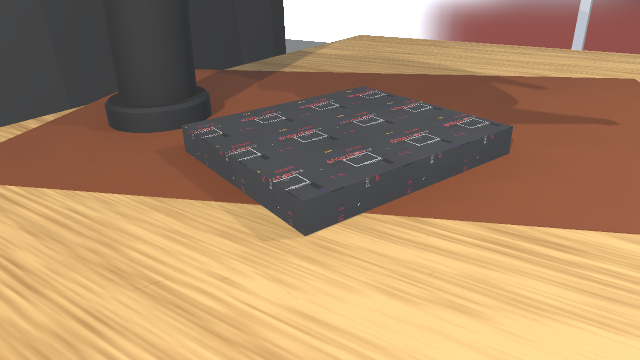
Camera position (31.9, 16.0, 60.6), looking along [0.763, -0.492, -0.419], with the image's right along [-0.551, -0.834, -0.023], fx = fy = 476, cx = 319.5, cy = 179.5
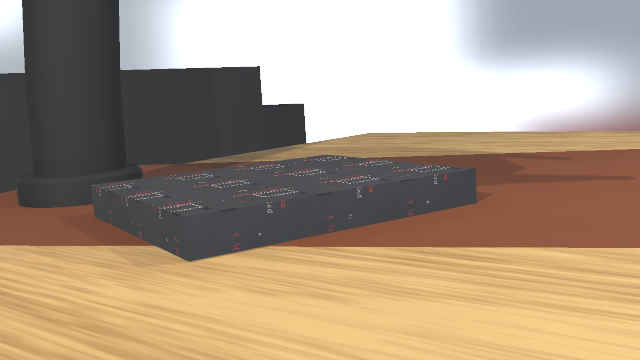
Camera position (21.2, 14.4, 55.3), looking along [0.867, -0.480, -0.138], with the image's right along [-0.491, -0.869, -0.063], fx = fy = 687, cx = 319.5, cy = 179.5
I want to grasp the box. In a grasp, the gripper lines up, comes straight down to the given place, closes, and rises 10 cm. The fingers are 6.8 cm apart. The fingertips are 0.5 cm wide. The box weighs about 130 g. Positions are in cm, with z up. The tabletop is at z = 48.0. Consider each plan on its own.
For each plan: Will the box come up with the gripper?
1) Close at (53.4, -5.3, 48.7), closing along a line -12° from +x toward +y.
No.
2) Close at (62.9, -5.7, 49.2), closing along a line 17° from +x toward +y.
No.
